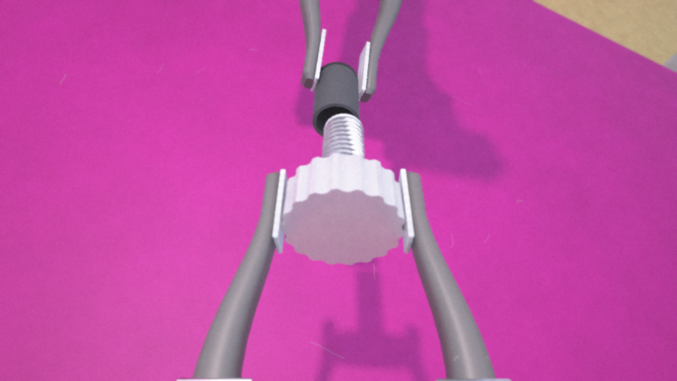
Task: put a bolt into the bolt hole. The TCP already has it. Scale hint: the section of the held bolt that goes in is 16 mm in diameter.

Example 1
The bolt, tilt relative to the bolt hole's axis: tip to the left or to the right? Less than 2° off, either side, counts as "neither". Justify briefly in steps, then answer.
Tip at (343, 128)
50 mm back along its center line: (342, 228)
If it were straight, that would be at (343, 233)
The difference has a component of 0.7 px to the left
At about 3.19 px/mm, that's 0.7 / 3.19 = 0.2 mm
Its back end leans asin(0.2 / 50) = 0° that way
Answer: neither
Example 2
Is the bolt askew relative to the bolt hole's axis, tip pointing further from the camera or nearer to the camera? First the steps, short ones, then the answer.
Tip at (343, 128)
50 mm back along its center line: (342, 228)
If it were straight, that would be at (343, 233)
The difference has a component of 5.3 px nearer to the camera
At about 1.79 px/mm, that's 5.3 / 1.79 = 3.0 mm
Its back end leans asin(3.0 / 50) = 3° that way, so its tip points further from the camera
Answer: further
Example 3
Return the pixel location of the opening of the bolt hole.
(336, 122)
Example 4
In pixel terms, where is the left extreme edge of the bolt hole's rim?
(315, 122)
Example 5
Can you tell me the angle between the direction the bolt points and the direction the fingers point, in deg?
6
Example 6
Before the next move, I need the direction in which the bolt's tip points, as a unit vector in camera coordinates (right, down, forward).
[0.01, -0.73, 0.69]
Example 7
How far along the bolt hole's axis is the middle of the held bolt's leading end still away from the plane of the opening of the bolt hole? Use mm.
3.6 mm
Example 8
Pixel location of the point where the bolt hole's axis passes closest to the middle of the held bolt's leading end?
(335, 128)
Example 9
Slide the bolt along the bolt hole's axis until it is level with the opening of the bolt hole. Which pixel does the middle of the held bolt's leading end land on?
(343, 123)
